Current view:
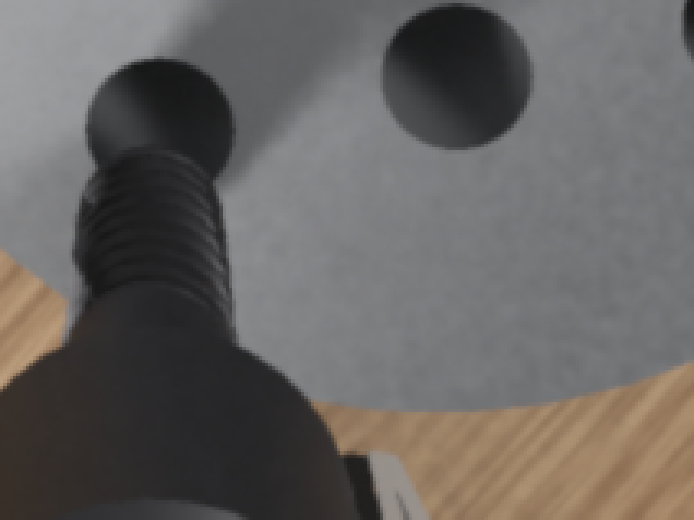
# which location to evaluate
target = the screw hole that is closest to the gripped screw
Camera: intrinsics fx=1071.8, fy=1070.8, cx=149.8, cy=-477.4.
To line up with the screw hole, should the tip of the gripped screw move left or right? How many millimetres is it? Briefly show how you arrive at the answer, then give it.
Tip at (150, 215), screw hole at (160, 130)
Gap along the axis ≈ 8.4 mm
Pushed straight in, it lands at (151, 173)
Its miss has a component of 7.1 px left
Scale that way ≈ 7.07 px/mm
Offset = 7.1 / 7.07 = 1.0 mm
Final answer: 1.0 mm right
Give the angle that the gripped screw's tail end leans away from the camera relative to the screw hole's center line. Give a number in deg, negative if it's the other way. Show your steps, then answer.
If it were straight, the gripped screw would be seen about 36° from end-on
It's seen about 33° from end-on
Its tail end leans 36 - 33 = 3° closer to the camera, so its tip points farther from the camera
Final answer: -3
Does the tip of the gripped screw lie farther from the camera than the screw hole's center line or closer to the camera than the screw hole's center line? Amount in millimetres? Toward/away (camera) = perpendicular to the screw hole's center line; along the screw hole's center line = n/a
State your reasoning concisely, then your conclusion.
Tip at (150, 215), screw hole at (160, 130)
Gap along the axis ≈ 8.4 mm
Pushed straight in, it lands at (151, 173)
Its miss has a component of 43.6 px farther from the camera
Scale that way ≈ 6.84 px/mm
Offset = 43.6 / 6.84 = 6.4 mm
Final answer: 6.4 mm farther
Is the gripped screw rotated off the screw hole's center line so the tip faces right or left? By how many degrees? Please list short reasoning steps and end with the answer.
Tip at (150, 215)
30 mm back along its center line: (149, 398)
If it were straight, that would be at (142, 411)
The difference has a component of 7.1 px right
At about 9.45 px/mm, that's 7.1 / 9.45 = 0.8 mm
Its tail end leans asin(0.8 / 30) = 2° that way, so its tip points left
Final answer: 2° left
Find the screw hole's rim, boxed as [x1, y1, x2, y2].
[85, 57, 234, 202]
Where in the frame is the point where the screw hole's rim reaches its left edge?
(85, 126)
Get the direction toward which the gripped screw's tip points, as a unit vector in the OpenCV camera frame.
[0.00, 0.00, 1.00]
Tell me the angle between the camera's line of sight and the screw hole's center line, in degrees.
32
